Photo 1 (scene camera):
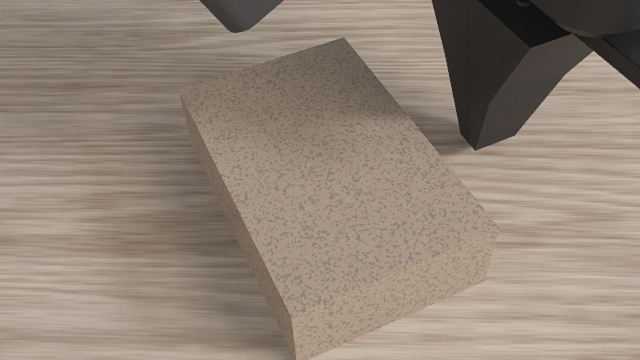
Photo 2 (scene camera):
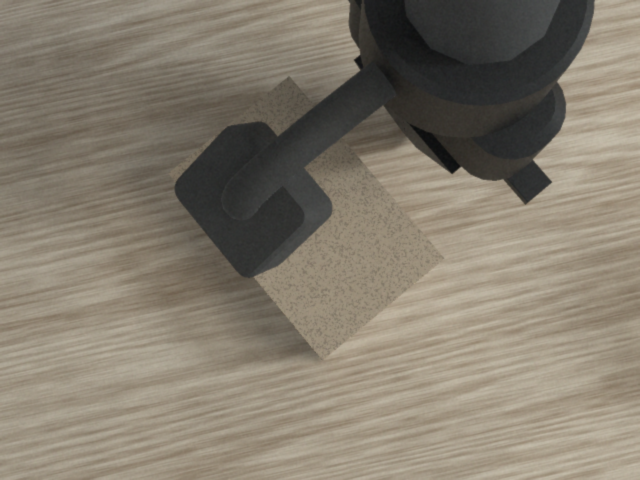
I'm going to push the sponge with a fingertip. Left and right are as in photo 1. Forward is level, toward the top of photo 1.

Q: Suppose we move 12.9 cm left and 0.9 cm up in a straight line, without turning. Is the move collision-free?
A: No
